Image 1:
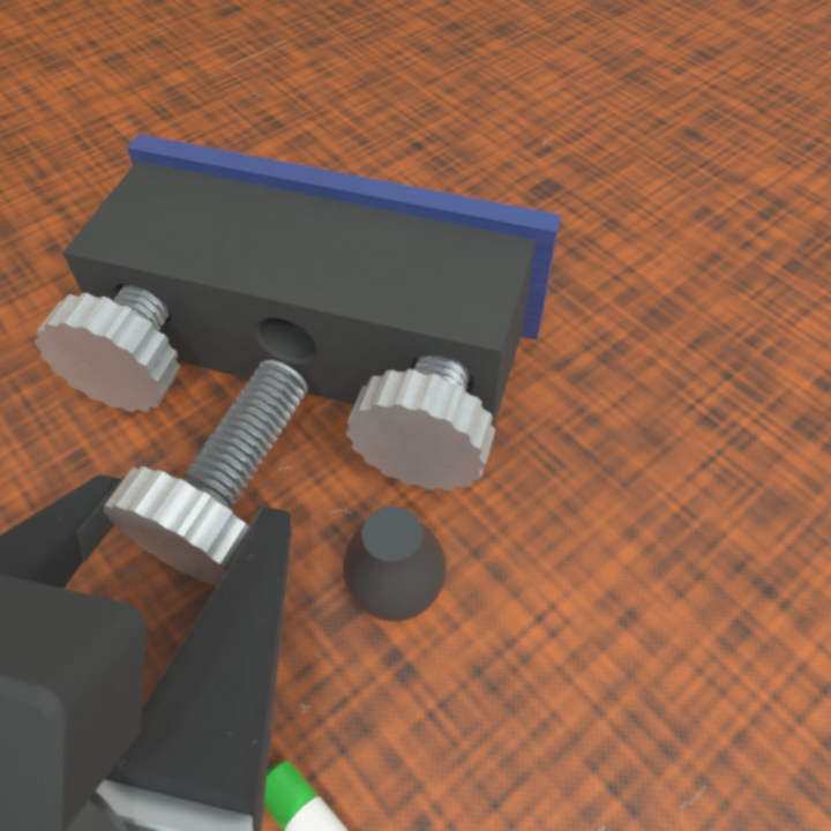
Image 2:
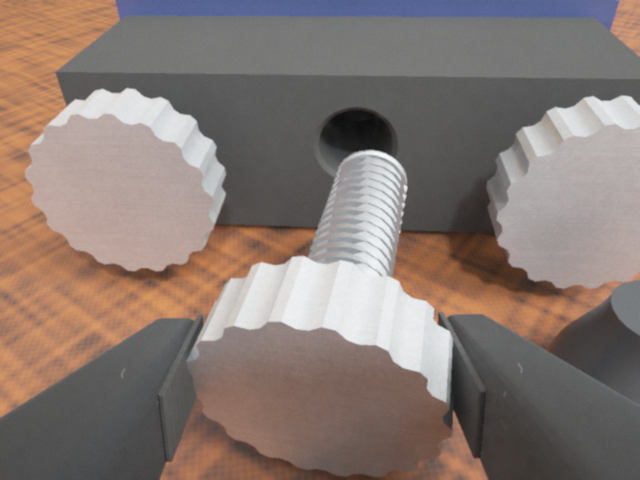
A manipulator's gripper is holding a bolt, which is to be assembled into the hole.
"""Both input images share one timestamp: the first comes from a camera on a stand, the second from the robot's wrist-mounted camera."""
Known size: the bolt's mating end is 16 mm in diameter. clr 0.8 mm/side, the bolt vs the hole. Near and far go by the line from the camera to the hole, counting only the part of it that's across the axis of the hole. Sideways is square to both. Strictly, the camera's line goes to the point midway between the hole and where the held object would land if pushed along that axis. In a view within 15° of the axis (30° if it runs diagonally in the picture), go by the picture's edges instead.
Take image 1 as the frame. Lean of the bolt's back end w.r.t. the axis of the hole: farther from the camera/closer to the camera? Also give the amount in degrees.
farther, 7°
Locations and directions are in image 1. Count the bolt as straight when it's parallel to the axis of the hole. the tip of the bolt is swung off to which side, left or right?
right
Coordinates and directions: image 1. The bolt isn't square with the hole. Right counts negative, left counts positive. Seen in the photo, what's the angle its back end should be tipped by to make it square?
-6°
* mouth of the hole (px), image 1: (285, 341)
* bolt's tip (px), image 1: (284, 377)
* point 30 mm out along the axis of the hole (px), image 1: (243, 421)
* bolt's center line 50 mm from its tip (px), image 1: (186, 523)
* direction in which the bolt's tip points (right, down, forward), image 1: [0.43, -0.77, 0.48]
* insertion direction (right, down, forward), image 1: [0.29, -0.77, 0.57]
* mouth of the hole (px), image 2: (355, 146)
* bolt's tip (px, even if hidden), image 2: (371, 179)
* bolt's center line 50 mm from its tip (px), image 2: (324, 366)
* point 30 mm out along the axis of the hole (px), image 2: (352, 221)
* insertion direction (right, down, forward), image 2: [0.08, -0.62, 0.78]
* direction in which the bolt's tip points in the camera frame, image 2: [0.22, -0.66, 0.72]
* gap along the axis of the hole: 11.0 mm
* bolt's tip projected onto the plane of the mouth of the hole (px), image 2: (371, 155)
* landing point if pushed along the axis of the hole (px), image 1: (298, 348)
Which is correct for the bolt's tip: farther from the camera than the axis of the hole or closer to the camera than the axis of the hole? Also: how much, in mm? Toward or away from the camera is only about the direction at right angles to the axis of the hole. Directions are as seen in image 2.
farther, 2.2 mm
